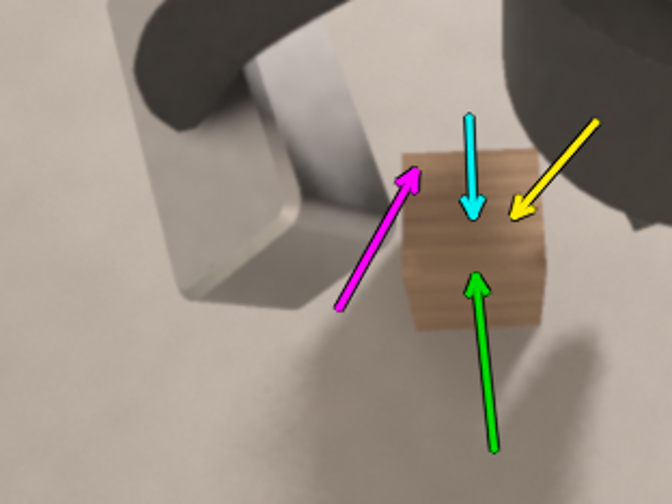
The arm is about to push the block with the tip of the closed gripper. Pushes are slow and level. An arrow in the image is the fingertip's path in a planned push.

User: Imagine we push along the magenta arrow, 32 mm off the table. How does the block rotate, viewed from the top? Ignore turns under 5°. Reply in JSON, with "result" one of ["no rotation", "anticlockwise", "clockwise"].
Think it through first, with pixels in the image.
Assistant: The push goes from [339, 308] to [415, 171].
In the image, it goes mostly up.
The center of mass is at [474, 243]. Projected to the push's height, it's at [473, 222].
The push's line passes left of the center of mass.
Pushing up, left of the center of mass, turns it clockwise.
Answer: {"result": "clockwise"}
